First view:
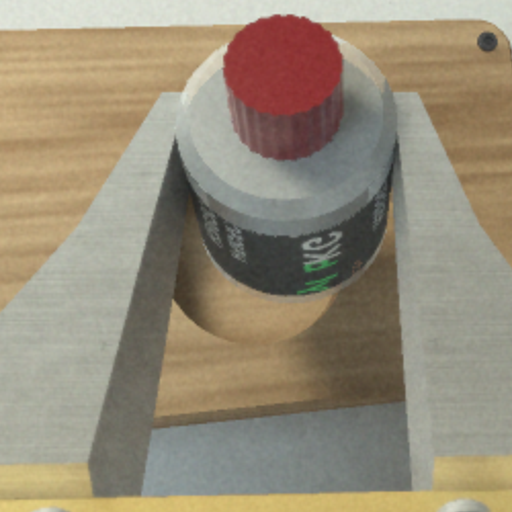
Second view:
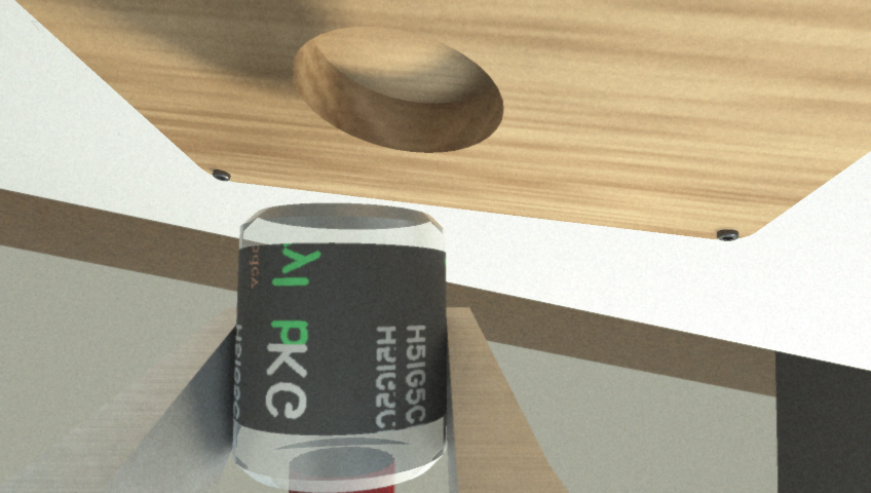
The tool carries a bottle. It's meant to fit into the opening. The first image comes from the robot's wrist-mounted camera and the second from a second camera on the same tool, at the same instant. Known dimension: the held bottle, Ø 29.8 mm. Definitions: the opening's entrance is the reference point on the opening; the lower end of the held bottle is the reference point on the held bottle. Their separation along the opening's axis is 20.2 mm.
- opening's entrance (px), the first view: x=256, y=248
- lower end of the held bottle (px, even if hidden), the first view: x=294, y=219
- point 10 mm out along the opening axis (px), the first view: x=262, y=237
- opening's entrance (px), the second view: x=397, y=101
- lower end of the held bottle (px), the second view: x=346, y=218
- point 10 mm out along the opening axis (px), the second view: x=385, y=157
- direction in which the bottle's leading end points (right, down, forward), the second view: [0.00, -1.00, 0.09]
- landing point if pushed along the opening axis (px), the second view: x=372, y=101
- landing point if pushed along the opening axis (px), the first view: x=279, y=243

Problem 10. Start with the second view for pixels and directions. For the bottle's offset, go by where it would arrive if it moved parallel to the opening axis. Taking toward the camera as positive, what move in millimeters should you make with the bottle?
1.9 mm

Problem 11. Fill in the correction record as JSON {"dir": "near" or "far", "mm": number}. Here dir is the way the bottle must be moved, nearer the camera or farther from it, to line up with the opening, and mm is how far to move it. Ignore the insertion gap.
{"dir": "near", "mm": 1.9}

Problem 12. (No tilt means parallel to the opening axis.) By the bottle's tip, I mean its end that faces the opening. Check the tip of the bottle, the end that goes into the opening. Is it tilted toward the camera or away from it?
Toward the camera

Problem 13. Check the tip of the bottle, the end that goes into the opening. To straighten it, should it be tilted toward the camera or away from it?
Away from it

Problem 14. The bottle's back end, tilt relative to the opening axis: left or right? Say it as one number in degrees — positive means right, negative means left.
11

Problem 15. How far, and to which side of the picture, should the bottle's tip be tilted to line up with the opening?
11° to the right

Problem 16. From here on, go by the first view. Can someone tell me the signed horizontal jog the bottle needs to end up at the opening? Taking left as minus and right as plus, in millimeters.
-4.1 mm

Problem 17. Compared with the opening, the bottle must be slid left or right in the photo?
Left

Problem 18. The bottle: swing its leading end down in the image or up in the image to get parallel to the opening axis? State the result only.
up
